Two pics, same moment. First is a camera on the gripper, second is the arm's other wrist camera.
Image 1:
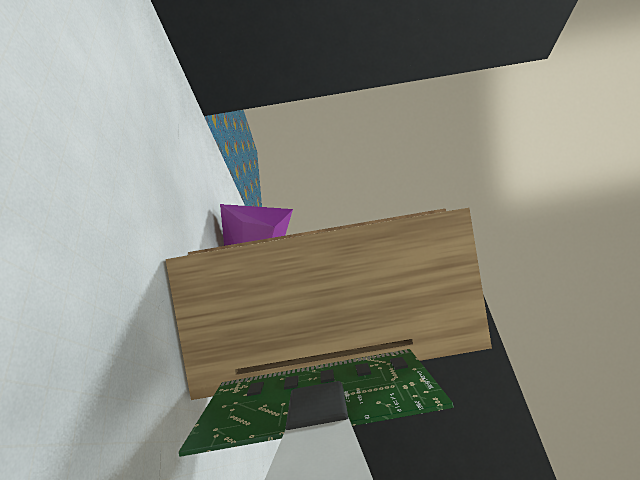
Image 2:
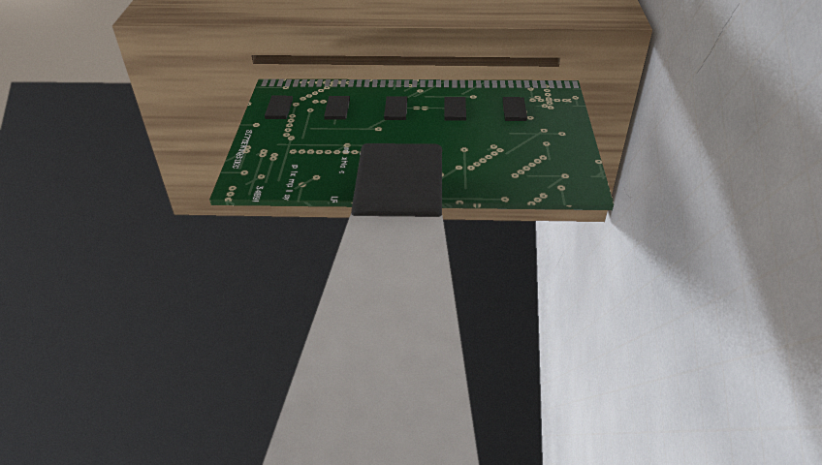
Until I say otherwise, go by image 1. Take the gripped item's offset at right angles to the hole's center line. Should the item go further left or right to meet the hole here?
right

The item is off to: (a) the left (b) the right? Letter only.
a

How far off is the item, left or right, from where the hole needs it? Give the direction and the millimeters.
4 mm left
